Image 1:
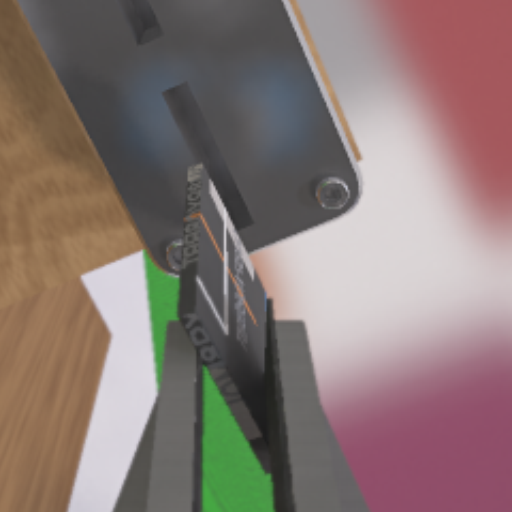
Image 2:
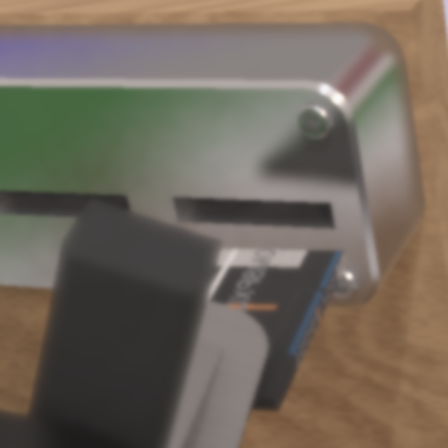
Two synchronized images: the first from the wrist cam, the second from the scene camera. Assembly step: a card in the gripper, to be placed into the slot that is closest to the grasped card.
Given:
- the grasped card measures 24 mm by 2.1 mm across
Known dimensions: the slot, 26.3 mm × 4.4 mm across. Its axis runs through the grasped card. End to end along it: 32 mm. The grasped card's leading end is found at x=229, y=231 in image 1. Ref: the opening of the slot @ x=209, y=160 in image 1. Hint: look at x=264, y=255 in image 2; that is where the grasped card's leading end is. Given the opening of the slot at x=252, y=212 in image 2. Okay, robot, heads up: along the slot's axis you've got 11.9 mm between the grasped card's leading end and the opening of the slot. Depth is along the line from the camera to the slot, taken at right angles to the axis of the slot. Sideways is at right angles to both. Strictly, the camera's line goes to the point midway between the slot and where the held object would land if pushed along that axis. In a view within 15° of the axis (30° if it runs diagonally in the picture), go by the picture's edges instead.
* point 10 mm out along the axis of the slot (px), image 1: x=209, y=184
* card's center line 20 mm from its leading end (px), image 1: x=231, y=322
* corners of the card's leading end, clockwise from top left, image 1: x=188, y=167, x=202, y=161, x=266, y=292, x=253, y=296
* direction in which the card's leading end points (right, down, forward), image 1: [0.01, -0.39, 0.92]
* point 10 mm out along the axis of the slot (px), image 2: x=224, y=245
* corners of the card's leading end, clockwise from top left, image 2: x=183, y=248, x=344, y=249, x=346, y=262, x=186, y=260
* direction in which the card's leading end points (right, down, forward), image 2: [0.21, -0.42, 0.88]
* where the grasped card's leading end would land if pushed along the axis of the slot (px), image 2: x=296, y=214
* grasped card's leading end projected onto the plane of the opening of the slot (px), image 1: x=227, y=198

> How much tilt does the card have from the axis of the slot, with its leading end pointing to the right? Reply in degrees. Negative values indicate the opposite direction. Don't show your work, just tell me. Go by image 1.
1

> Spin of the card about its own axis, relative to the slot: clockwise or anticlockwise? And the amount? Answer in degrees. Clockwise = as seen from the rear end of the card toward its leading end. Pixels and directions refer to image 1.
1° clockwise

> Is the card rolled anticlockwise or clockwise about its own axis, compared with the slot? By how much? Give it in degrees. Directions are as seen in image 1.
1° clockwise

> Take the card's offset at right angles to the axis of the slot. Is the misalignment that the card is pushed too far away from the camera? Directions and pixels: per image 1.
Yes

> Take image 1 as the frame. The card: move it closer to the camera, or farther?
Closer

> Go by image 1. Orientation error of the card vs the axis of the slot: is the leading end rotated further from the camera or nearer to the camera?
nearer

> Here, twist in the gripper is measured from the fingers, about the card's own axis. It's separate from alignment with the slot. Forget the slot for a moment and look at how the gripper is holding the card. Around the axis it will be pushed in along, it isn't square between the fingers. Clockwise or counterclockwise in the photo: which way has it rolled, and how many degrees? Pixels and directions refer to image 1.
counterclockwise, 23 degrees

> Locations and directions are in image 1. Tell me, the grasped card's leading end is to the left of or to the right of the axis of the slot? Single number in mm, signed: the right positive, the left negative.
3

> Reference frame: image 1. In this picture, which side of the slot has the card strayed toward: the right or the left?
It has strayed toward the right.

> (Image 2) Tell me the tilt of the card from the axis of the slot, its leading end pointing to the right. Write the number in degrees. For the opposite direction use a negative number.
-6

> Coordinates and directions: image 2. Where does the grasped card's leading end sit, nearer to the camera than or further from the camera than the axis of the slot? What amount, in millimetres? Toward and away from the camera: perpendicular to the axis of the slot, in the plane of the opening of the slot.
5 mm nearer

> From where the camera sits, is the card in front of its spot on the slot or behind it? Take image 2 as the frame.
in front
